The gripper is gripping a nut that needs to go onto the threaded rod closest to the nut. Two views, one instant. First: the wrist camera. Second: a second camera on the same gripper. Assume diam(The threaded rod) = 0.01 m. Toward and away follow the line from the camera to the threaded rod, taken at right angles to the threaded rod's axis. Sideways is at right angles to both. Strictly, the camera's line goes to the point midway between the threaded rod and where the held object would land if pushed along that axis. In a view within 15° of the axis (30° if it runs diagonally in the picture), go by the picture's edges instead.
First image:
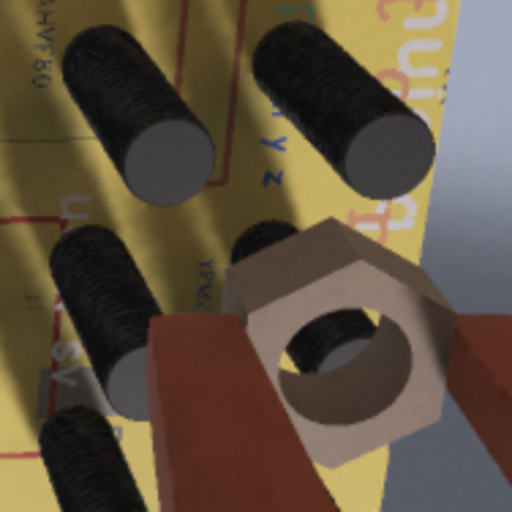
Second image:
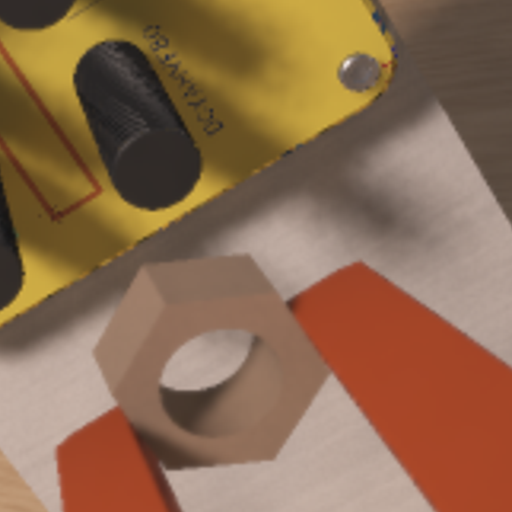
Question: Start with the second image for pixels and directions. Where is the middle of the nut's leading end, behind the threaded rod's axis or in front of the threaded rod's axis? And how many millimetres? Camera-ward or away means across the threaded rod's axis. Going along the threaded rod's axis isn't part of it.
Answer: 0.5 mm behind
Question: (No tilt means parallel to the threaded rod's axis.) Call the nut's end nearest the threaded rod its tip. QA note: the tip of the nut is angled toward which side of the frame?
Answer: Left
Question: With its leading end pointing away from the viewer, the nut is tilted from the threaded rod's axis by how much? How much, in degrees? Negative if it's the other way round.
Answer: 1
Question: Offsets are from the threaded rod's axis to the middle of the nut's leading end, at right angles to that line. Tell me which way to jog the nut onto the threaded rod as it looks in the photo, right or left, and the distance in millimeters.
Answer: Right, 3.3 millimeters
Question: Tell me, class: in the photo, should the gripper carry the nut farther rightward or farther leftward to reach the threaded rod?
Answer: It should carry it farther rightward.
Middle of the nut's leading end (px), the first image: (316, 318)
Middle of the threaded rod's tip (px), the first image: (169, 163)
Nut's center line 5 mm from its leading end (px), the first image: (333, 346)
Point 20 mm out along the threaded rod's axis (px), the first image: (225, 245)
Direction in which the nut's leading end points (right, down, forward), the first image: [0.00, -0.41, 0.91]
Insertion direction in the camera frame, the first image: [-0.07, -0.41, 0.91]
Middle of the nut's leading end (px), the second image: (194, 339)
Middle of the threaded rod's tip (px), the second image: (156, 171)
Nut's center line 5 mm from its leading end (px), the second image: (209, 365)
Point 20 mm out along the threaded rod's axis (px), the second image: (194, 249)
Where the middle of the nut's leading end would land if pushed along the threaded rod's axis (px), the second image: (129, 187)
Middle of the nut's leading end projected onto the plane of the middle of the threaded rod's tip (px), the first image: (202, 162)
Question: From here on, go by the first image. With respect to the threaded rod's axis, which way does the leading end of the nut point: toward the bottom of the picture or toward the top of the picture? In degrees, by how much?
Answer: 0°
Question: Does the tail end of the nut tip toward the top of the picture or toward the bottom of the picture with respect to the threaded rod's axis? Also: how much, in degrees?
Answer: 0°
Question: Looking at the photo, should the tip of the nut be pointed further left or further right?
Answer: It should be pointed further left.
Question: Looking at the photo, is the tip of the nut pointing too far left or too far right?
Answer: It's pointing too far right.
